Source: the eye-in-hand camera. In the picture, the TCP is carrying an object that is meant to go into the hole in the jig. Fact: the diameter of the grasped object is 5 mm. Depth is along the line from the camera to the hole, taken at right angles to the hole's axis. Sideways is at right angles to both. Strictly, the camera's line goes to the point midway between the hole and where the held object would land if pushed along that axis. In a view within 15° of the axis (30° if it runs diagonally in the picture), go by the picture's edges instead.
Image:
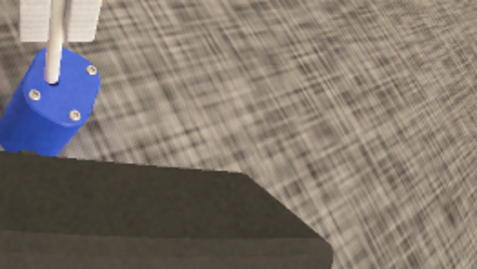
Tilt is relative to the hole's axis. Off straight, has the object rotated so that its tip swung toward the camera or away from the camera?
Away from the camera
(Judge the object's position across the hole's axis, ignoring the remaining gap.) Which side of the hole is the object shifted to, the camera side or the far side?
The camera side, 2.4 mm.
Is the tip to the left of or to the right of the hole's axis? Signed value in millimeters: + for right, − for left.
-1.0
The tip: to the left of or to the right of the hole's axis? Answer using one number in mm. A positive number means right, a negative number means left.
-1.0
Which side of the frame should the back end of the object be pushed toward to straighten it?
Right
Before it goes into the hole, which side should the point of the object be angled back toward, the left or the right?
It should be angled back toward the left.
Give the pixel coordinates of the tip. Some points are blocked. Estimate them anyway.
[51, 77]
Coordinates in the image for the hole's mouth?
[52, 80]
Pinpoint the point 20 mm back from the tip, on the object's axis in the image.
[53, 49]
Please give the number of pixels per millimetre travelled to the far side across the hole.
2.1
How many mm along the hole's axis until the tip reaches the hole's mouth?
4.0 mm
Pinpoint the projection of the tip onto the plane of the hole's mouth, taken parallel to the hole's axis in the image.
[47, 83]
